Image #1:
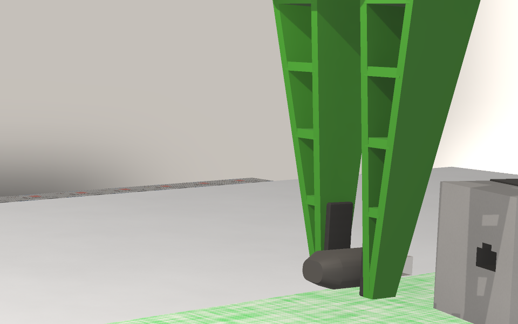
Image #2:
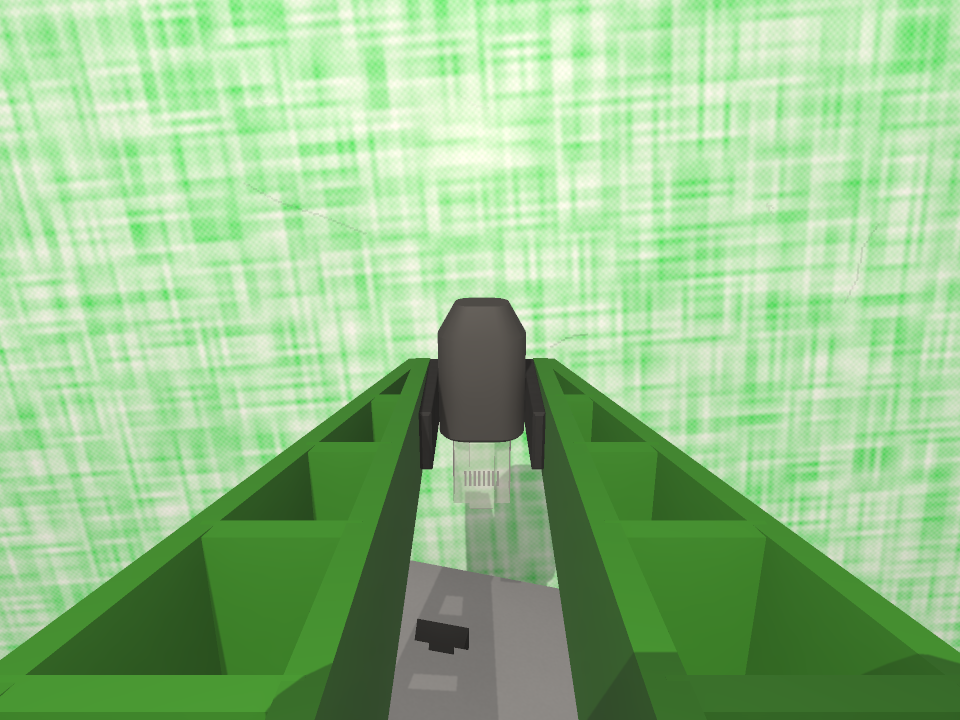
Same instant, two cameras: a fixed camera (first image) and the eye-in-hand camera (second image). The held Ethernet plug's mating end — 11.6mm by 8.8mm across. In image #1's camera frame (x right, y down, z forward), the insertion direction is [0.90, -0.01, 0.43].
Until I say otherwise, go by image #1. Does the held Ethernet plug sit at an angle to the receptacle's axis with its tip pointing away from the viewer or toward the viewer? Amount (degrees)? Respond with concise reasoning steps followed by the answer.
Tip at (401, 263)
30 mm back along its center line: (338, 268)
If it were straight, that would be at (327, 266)
The difference has a component of 9.1 px toward the viewer
At about 1.4 px/mm, that's 9.1 / 1.4 = 6.5 mm
Its rear end leans asin(6.5 / 30) = 13° that way, so its tip points away from the viewer
Final answer: Away, 13 degrees
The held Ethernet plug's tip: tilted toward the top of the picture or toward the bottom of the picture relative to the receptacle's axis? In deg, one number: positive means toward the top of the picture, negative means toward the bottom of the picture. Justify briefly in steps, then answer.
Tip at (401, 263)
30 mm back along its center line: (338, 268)
If it were straight, that would be at (327, 266)
The difference has a component of 2.6 px toward the bottom of the picture
At about 2.92 px/mm, that's 2.6 / 2.92 = 0.9 mm
Its rear end leans asin(0.9 / 30) = 2° that way, so its tip points toward the top of the picture
Final answer: 2
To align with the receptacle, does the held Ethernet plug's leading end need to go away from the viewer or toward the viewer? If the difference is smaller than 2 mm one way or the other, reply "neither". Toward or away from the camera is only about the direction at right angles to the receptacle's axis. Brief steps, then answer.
Image #1: tip at (401, 263), receptacle at (486, 259)
Image #2: tip at (481, 495), receptacle at (442, 634)
Let g be the gap along the axis, d the offset away from image #1's camera, and s the offset downward in image #1
s ≈ -0.2 mm
In image #1 it looks 29.8 mm out along the axis: 0.81 g + 0.59 d = 29.8
In image #2 it looks 1.0 mm across the axis (right is positive): 0.95 d - 0.32 s = 1.0
Solving: g = 36.1 mm, d = 1.0 mm
Final answer: neither
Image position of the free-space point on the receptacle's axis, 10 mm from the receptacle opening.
(463, 260)
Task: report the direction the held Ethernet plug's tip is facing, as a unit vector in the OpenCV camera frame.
[0.79, -0.01, 0.62]
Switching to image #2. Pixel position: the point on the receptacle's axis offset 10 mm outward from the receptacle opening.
(451, 597)
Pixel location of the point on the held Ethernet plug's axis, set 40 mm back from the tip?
(481, 311)
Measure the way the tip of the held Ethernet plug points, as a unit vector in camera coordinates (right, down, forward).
[0.00, 0.95, 0.32]
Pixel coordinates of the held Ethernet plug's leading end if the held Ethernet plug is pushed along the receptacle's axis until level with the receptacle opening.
(446, 634)
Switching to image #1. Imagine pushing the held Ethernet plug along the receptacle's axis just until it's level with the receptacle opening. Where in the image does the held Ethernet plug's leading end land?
(484, 258)
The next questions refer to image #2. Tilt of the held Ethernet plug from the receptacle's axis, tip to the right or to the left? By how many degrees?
Right, 12 degrees
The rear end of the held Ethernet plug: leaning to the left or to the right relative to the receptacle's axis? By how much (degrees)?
Left, 12 degrees
